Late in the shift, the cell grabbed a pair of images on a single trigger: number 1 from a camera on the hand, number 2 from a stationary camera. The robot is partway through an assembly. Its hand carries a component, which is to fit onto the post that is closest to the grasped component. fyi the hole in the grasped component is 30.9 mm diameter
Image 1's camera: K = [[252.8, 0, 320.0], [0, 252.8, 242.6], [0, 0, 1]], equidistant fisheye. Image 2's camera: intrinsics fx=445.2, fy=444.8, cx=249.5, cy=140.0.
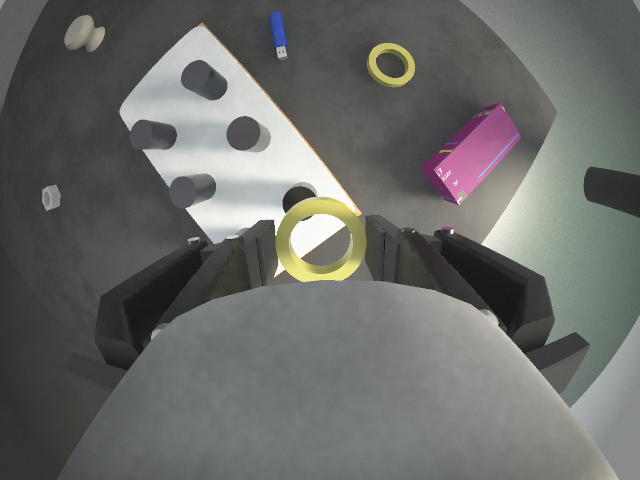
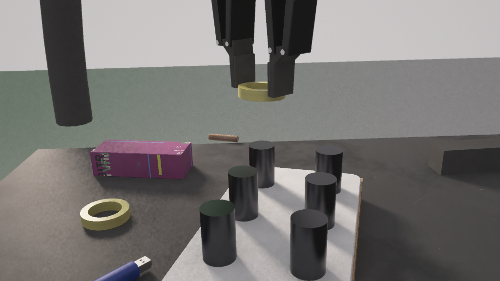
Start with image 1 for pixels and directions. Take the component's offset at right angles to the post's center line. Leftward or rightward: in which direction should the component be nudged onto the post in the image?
Leftward
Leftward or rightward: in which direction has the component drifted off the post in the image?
Rightward
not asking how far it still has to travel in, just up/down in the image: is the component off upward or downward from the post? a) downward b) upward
a
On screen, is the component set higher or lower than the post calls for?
lower
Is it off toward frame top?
No
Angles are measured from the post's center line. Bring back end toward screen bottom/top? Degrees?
Toward screen top, 3°
